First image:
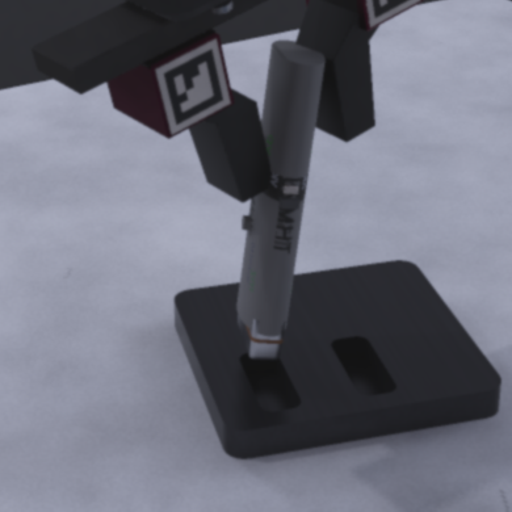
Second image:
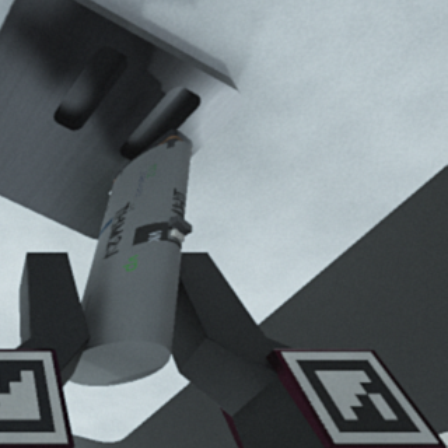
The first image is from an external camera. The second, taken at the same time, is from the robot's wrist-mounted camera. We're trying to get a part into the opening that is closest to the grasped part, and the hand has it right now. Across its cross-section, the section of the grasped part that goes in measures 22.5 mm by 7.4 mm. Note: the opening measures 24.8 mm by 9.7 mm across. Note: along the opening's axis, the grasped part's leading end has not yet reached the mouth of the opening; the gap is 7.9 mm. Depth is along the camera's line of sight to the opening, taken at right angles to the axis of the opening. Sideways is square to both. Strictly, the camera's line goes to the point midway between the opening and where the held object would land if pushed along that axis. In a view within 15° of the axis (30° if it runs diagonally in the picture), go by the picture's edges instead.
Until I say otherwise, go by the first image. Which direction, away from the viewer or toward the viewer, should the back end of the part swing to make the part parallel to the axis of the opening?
toward
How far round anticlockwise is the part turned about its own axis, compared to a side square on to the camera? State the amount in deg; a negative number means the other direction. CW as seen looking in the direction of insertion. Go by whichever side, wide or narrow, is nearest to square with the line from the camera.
12.2
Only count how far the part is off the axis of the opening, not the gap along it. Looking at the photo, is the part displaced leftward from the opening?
Yes
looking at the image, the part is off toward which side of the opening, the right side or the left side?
the left side
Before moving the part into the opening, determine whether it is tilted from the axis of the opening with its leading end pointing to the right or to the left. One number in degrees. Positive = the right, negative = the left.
-7.6
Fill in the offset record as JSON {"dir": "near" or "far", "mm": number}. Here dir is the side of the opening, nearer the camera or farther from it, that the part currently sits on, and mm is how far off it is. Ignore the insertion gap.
{"dir": "far", "mm": 5.0}
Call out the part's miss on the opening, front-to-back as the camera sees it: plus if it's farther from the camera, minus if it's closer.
+5.0 mm
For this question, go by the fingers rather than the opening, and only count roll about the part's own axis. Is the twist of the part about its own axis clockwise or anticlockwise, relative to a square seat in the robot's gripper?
clockwise
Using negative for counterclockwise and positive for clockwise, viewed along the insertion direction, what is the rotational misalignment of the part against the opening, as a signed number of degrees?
+6.6°
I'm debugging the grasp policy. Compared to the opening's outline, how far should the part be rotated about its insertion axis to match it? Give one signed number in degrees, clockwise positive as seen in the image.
-6.6°
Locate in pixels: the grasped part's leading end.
(257, 340)
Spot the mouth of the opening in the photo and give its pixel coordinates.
(269, 379)
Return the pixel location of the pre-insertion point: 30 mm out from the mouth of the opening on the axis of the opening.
(269, 269)
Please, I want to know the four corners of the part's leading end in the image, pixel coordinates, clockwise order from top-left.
(237, 320), (265, 322), (280, 360), (250, 358)
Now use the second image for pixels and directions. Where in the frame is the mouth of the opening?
(158, 127)
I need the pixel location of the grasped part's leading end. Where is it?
(151, 159)
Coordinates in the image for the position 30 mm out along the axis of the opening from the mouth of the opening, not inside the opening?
(174, 191)
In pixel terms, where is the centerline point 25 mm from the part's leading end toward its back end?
(140, 215)
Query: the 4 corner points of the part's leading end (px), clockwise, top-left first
(114, 173), (174, 126), (193, 142), (132, 187)
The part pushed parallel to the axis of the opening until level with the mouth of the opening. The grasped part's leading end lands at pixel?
(148, 144)
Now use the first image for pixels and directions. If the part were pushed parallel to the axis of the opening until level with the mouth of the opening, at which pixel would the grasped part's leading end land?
(258, 367)
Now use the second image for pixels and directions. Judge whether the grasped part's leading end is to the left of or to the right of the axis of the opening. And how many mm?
3.4 mm left
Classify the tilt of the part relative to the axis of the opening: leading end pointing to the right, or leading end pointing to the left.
right
